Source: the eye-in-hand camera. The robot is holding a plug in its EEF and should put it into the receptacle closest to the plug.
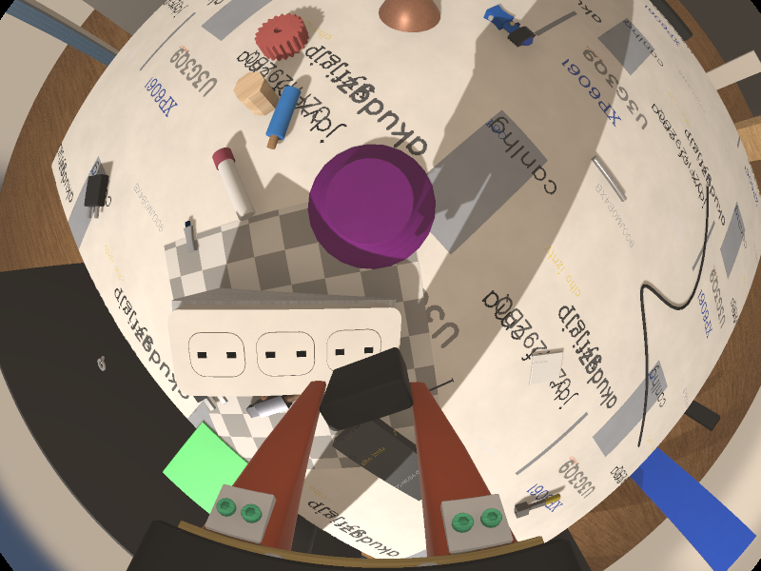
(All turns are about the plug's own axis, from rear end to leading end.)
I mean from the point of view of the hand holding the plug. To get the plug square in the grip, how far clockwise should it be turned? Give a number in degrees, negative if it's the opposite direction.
22
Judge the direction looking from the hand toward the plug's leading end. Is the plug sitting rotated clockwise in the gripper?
No
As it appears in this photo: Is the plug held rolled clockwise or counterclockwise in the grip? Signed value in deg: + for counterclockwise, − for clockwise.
22
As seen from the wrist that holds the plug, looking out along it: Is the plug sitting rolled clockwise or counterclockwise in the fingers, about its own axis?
Counterclockwise
